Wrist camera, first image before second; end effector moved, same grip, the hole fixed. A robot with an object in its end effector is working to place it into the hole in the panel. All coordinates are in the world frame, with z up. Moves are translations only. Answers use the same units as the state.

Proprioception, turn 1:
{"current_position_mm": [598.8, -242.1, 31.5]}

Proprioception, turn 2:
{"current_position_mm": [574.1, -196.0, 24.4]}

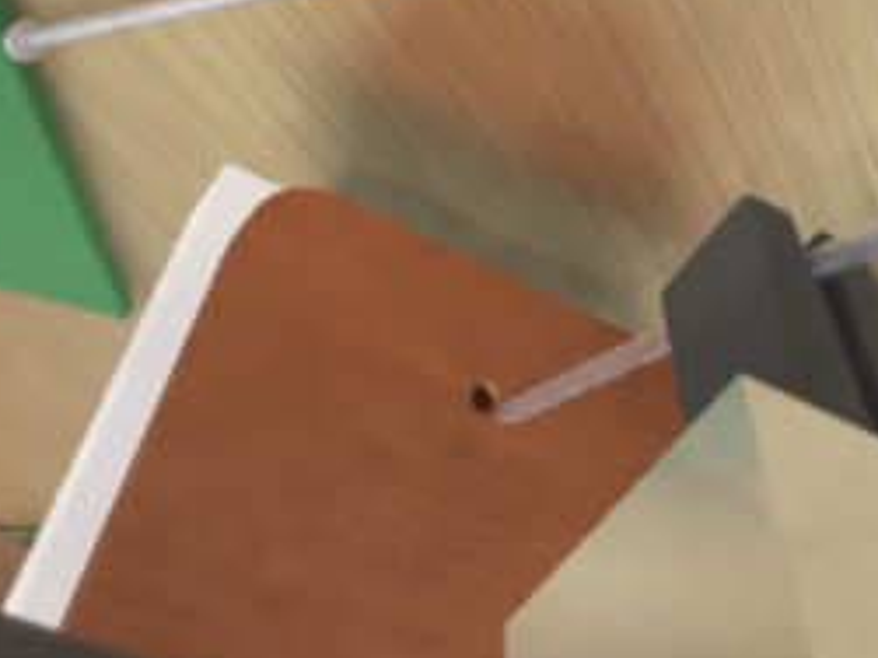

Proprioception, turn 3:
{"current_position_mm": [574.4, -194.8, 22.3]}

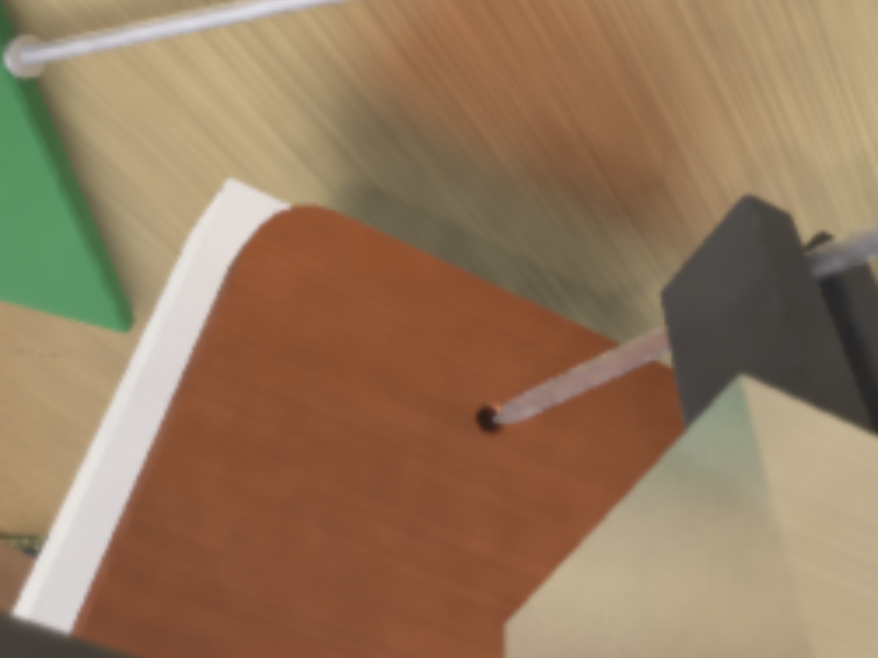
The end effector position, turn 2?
[574.1, -196.0, 24.4]
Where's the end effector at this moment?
[574.4, -194.8, 22.3]
